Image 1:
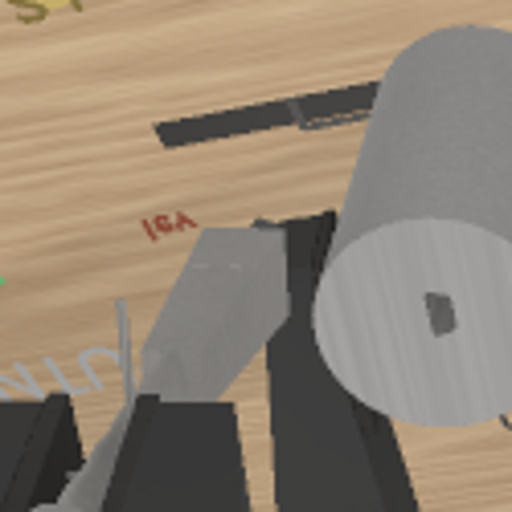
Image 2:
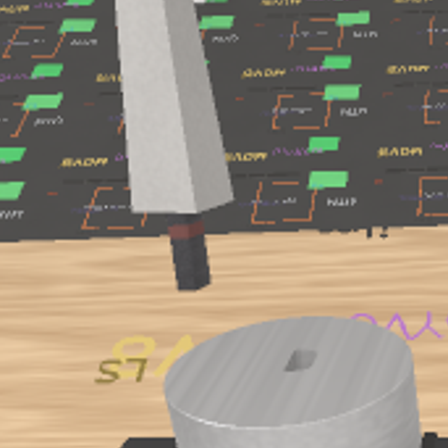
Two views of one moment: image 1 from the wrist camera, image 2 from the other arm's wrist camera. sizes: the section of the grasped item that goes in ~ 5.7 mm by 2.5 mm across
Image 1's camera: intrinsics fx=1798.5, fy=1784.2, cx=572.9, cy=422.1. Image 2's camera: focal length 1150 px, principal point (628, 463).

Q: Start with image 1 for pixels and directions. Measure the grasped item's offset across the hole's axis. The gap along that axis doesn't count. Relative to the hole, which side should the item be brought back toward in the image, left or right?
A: Right
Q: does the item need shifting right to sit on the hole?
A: yes
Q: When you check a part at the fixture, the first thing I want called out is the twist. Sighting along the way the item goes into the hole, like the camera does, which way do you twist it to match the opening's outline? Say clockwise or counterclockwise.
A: counterclockwise
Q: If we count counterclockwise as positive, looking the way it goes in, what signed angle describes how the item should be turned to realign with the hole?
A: 9.0°
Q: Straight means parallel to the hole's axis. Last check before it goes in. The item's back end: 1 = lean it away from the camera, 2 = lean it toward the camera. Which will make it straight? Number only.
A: 1
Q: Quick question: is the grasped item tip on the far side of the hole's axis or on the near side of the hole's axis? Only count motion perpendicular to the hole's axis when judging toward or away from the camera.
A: Near side
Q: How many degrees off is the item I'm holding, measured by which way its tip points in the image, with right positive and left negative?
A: 4.3°
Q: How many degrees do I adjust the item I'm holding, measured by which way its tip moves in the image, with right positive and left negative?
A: -4.3°
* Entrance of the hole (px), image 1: (441, 313)
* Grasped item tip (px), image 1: (268, 239)
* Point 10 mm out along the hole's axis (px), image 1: (433, 357)
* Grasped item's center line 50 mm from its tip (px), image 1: (150, 416)
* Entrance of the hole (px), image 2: (301, 360)
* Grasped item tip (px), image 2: (196, 286)
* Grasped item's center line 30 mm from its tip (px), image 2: (162, 53)
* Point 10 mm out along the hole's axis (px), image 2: (289, 286)
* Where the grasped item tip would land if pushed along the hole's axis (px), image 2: (201, 311)
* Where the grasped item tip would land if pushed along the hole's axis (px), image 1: (273, 224)
